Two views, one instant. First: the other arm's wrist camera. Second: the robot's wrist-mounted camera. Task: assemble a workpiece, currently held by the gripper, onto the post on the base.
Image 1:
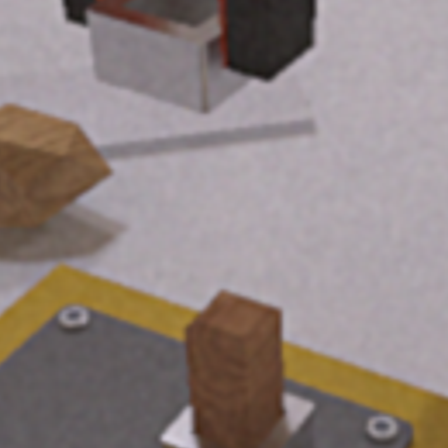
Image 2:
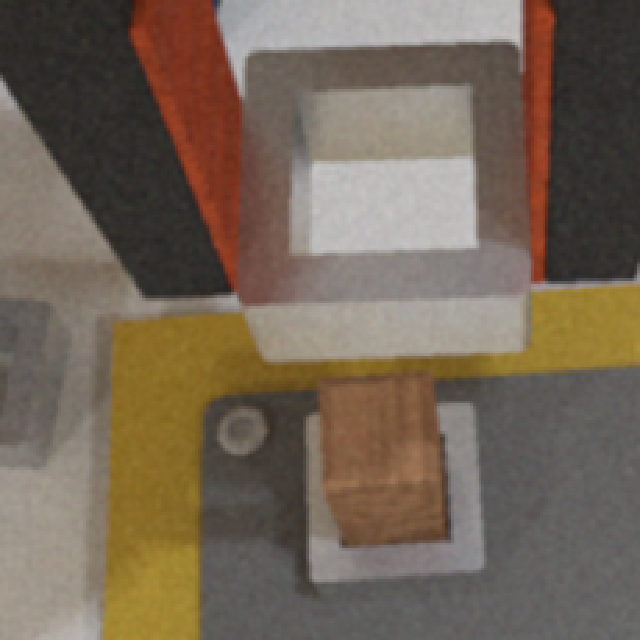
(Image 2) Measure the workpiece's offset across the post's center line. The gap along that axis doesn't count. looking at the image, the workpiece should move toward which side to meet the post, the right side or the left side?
the left side
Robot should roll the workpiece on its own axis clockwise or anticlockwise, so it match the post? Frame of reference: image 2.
anticlockwise
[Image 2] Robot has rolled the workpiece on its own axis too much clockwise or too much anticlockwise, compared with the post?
clockwise
